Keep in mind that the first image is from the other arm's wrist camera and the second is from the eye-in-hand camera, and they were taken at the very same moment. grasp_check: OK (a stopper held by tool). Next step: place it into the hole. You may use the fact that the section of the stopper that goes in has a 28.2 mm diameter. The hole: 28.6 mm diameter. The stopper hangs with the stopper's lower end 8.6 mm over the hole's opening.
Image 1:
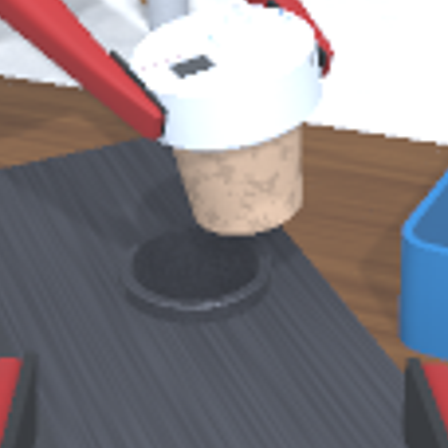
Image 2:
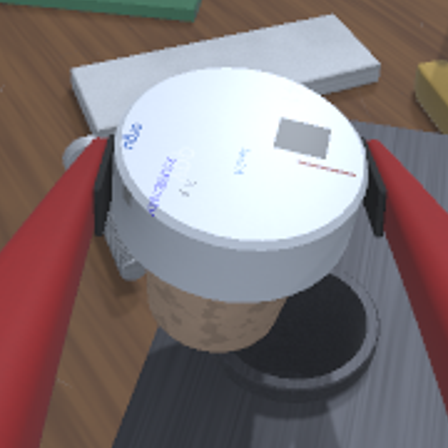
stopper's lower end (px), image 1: (247, 203)
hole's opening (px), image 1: (195, 263)
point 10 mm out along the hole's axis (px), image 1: (193, 224)
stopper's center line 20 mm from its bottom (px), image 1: (234, 125)
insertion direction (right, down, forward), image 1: [0.05, 0.86, 0.51]
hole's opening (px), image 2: (294, 318)
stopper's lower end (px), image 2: (213, 296)
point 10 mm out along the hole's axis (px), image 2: (298, 285)
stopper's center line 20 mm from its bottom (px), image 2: (227, 227)
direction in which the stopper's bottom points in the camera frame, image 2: [-0.11, 0.79, 0.61]
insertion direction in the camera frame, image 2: [-0.01, 0.83, 0.56]
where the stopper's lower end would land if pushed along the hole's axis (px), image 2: (213, 324)
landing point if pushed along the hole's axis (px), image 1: (248, 236)

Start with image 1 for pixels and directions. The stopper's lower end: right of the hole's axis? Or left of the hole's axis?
right

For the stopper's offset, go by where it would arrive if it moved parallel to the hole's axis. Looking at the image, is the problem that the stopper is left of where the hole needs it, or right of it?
It's right of it.

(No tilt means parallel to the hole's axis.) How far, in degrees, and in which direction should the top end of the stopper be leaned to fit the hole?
7° to the right

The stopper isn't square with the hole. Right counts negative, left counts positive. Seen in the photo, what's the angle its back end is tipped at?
7°

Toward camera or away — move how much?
10.1 mm toward the camera.

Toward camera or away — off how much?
10.1 mm away from the camera.

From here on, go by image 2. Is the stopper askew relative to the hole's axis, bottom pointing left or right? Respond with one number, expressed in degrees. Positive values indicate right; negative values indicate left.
-6
